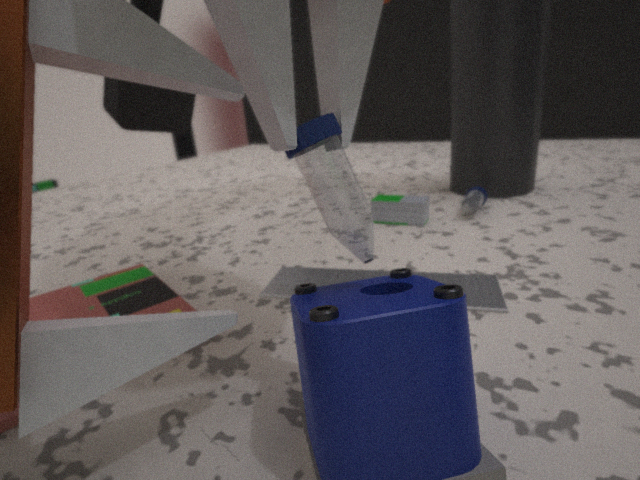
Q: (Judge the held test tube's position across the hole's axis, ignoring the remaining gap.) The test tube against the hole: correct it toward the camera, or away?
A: toward the camera
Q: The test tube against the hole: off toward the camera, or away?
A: away
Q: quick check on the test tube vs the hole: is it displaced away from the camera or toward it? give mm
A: away from the camera, 3.4 mm
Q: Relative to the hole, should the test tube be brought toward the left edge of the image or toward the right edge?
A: It should be brought toward the right edge.
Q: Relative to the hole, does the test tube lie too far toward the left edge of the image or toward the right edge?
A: It lies too far toward the left edge.
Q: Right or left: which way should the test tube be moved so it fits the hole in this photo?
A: right
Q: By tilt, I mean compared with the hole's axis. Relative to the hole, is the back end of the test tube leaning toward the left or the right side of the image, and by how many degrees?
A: Toward the left side, 18 degrees
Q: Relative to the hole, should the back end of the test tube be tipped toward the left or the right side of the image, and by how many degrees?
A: Toward the right side, 18 degrees
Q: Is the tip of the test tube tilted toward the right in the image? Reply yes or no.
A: yes
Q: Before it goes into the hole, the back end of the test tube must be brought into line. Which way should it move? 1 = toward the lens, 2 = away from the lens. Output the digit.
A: 2
